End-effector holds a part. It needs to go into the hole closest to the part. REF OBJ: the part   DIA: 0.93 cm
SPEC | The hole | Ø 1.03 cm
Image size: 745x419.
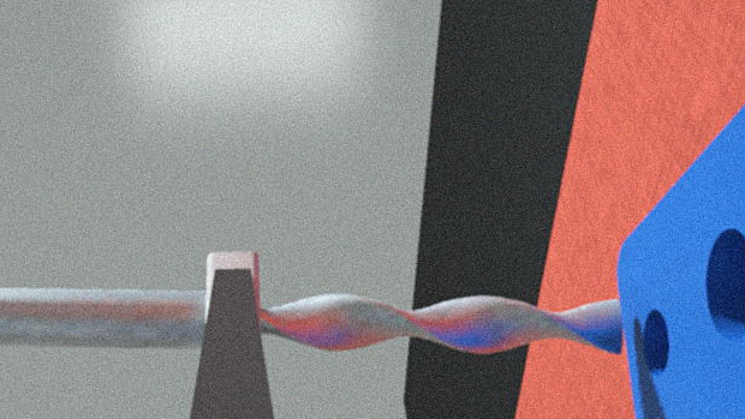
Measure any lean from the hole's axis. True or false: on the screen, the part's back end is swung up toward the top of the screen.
True

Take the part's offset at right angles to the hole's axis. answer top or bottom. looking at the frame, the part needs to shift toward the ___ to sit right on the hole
bottom

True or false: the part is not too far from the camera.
False
